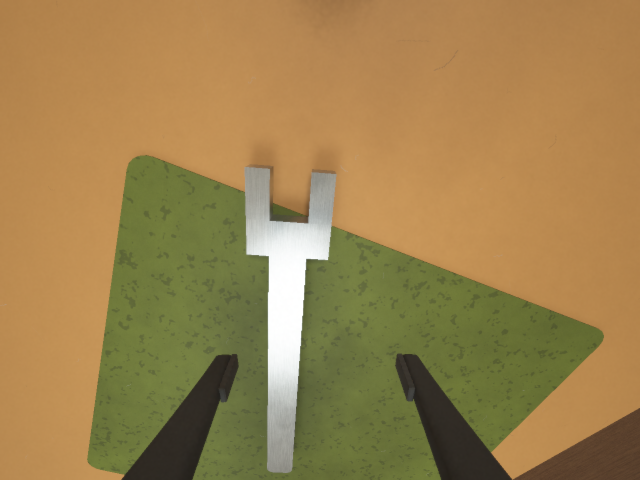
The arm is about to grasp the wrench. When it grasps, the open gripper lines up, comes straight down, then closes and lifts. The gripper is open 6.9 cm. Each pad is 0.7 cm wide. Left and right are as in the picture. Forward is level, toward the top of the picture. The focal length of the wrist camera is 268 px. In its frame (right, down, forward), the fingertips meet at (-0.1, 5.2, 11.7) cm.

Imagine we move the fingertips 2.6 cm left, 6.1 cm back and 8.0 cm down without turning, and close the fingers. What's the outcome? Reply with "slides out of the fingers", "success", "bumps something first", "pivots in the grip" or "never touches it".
success

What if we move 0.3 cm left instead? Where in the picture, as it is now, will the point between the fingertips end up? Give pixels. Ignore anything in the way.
(310, 359)

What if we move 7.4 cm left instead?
(146, 360)
